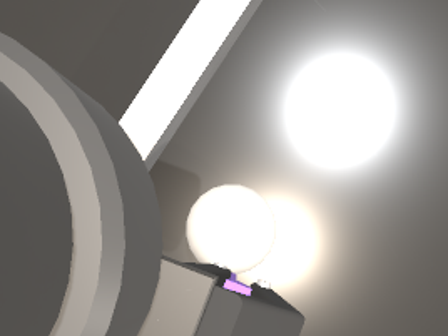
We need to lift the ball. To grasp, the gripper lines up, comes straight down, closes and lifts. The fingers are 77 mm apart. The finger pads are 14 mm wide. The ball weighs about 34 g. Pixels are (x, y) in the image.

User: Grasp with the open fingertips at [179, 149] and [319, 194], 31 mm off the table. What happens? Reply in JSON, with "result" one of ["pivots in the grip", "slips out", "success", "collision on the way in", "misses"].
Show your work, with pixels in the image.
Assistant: Way in: clear.
Between the pads: nothing. They close 2 mm to the side of it.
Answer: {"result": "misses"}
